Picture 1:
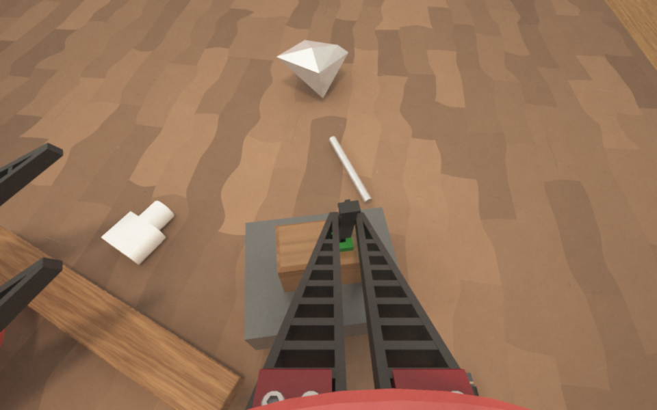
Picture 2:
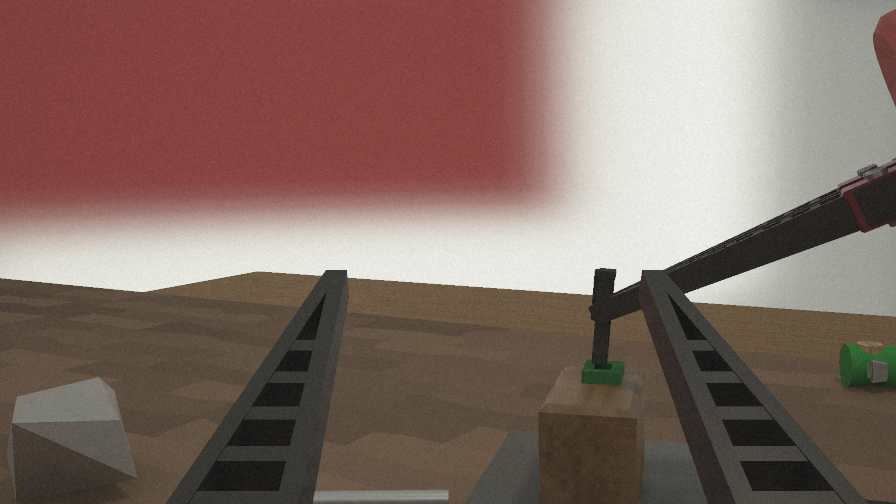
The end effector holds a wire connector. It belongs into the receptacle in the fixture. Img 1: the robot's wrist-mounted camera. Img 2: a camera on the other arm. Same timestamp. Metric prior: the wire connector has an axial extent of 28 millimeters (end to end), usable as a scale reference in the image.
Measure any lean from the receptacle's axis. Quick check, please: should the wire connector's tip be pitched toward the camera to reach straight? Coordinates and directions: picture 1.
Yes
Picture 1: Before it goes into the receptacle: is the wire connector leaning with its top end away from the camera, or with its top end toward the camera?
toward
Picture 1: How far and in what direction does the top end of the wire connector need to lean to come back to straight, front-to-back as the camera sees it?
4° away from the camera
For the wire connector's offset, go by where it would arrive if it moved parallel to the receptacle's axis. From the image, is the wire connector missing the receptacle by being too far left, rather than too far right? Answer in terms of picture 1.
No
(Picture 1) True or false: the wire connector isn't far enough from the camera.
False
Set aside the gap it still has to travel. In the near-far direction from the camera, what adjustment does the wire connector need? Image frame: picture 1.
Move it nearer the camera.
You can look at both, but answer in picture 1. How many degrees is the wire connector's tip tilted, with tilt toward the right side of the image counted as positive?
-3°
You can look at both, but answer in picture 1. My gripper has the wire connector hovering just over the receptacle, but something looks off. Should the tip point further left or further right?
Further right.
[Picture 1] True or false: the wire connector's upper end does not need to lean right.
true
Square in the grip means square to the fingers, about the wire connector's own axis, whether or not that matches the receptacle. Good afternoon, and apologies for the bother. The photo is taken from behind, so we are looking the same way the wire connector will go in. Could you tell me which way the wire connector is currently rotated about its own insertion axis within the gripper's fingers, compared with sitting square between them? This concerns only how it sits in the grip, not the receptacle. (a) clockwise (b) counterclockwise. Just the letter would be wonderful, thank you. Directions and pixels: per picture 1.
b
